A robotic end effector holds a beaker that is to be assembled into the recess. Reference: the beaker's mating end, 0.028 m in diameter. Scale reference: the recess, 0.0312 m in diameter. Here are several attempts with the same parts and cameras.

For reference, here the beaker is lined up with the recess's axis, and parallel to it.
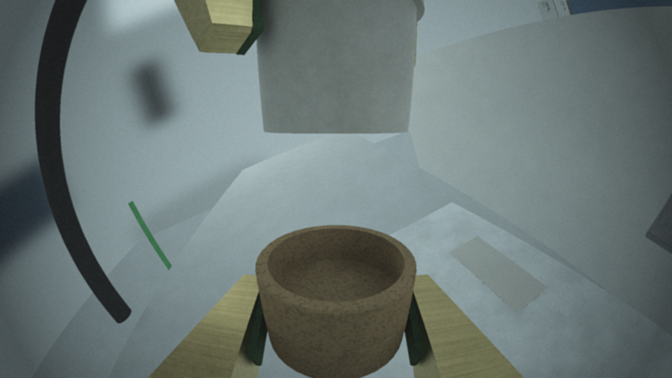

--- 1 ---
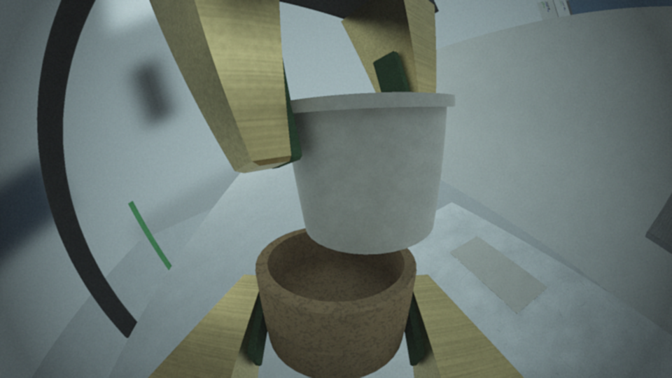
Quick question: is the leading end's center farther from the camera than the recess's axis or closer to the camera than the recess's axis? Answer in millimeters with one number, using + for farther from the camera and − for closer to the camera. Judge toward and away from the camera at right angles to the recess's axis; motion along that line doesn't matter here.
1.3

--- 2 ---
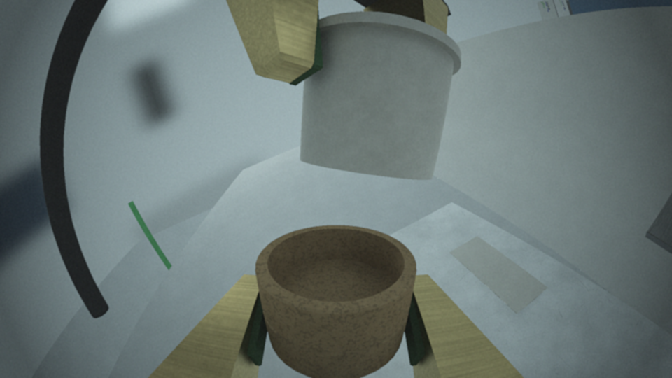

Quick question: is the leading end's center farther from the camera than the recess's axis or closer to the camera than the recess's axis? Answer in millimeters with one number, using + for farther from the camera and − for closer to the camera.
2.7

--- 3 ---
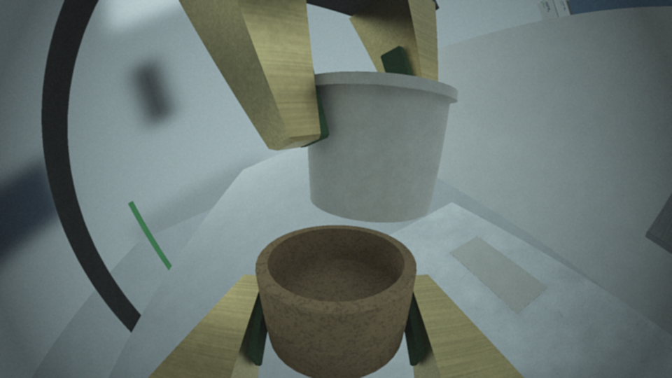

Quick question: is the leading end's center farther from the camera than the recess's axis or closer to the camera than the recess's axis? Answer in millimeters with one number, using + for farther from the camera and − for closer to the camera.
6.5

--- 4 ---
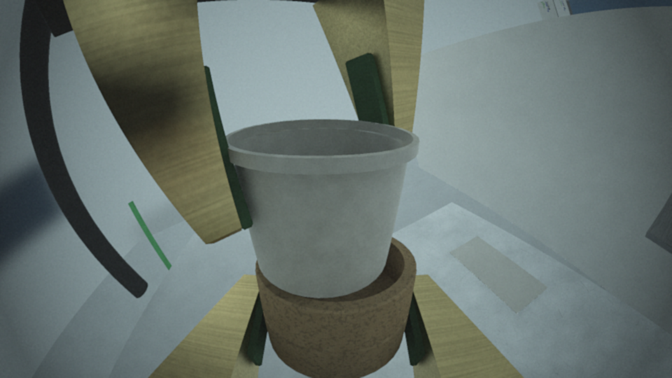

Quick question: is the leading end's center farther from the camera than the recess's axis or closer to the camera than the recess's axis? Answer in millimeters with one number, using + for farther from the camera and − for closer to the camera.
-1.7

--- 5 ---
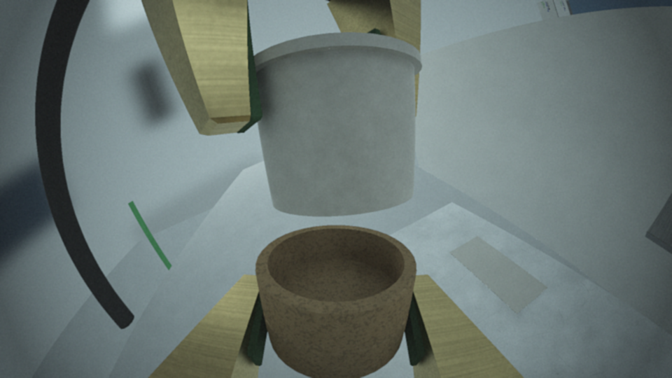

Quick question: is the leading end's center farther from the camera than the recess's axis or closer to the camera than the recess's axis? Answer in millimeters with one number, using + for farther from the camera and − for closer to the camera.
-1.5

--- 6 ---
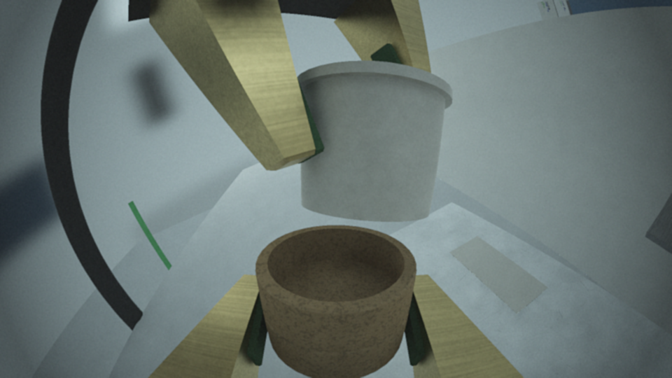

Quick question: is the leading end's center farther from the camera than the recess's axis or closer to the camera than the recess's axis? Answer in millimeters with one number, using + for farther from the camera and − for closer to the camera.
2.5

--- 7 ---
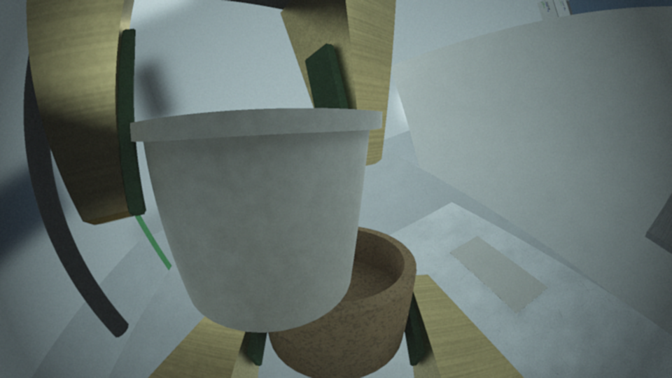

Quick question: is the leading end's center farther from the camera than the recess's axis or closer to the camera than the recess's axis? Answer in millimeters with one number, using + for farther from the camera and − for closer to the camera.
-13.6
